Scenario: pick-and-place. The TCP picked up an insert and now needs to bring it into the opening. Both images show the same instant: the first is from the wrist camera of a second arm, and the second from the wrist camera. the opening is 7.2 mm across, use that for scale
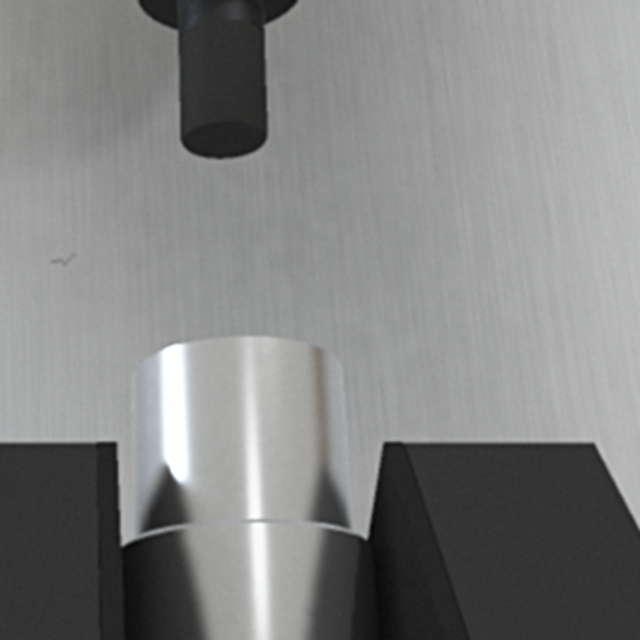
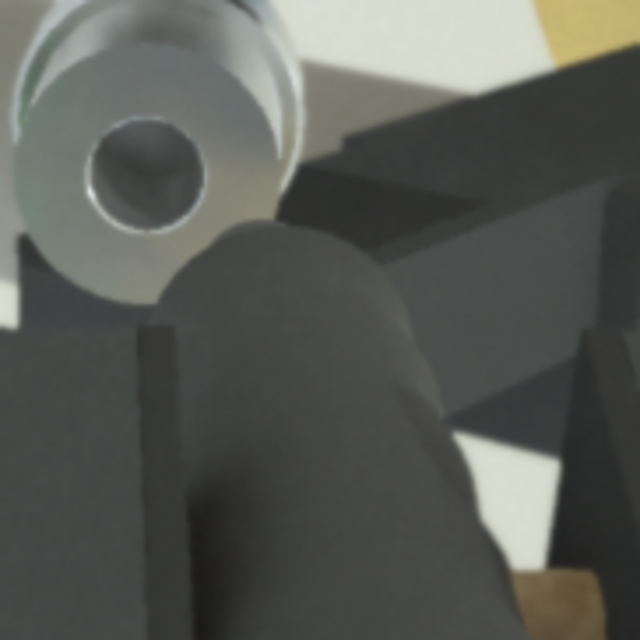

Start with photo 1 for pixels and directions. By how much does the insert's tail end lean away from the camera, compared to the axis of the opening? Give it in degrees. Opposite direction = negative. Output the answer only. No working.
-4.6

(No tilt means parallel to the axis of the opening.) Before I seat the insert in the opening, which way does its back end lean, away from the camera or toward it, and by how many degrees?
Toward the camera, by 4.6 degrees.

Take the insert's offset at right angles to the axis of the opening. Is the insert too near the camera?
Yes

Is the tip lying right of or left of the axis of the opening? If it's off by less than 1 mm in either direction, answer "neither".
neither
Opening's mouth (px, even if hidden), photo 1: (236, 376)
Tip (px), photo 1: (224, 141)
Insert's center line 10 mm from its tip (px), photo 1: (221, 27)
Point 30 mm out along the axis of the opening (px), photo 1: (224, 54)
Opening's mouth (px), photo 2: (146, 175)
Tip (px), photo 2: (258, 278)
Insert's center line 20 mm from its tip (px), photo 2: (289, 401)
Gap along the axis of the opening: 1.72 cm
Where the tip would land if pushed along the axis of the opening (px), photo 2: (261, 196)
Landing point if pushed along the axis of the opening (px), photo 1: (231, 342)
